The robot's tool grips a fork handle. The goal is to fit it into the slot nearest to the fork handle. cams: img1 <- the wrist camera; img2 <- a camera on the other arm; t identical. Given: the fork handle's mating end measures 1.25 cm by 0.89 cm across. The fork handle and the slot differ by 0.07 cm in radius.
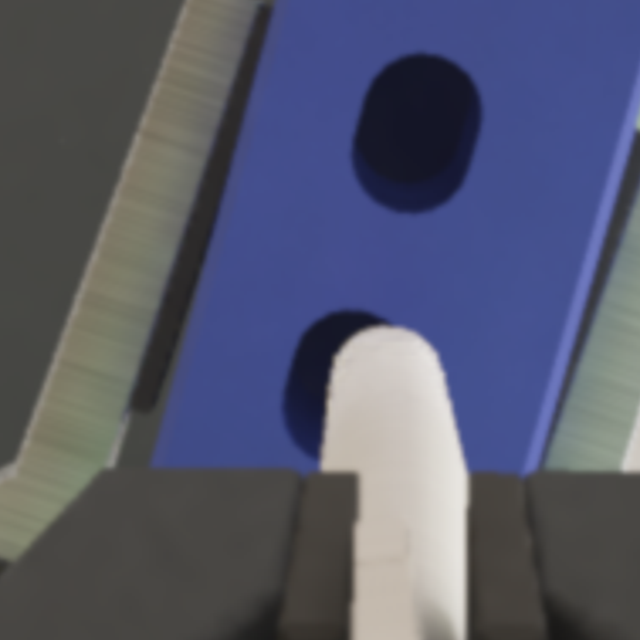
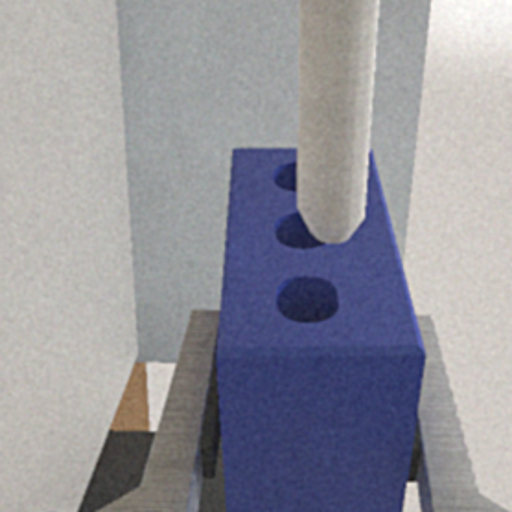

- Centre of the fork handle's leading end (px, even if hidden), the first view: (389, 397)
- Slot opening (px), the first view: (345, 388)
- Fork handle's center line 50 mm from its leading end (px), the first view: (395, 486)
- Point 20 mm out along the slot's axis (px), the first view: (342, 424)
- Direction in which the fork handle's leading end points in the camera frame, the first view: [0.01, -0.12, 0.99]
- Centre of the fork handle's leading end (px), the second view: (329, 232)
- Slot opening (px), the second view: (307, 298)
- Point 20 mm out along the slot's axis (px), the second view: (310, 190)
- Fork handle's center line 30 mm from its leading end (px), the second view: (337, 38)
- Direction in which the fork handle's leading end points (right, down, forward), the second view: [-0.02, 0.81, 0.59]
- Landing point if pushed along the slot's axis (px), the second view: (326, 292)
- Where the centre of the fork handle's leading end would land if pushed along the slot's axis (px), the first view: (389, 378)
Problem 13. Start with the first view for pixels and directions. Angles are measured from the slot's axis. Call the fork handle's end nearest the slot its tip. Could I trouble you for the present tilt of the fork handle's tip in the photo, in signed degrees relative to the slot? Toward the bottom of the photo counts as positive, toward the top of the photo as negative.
+2°
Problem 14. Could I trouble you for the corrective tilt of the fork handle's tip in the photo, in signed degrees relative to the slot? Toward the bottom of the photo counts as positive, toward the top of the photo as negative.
-2°
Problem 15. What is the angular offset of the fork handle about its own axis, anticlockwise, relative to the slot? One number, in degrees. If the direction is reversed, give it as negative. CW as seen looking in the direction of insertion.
24
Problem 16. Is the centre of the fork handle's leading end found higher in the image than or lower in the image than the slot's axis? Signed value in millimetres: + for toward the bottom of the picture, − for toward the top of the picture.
-0.9
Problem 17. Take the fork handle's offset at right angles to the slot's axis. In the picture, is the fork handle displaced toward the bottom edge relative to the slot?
No
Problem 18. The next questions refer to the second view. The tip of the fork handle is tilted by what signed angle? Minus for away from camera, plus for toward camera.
+2°
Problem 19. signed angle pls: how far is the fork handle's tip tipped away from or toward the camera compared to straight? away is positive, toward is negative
-2°
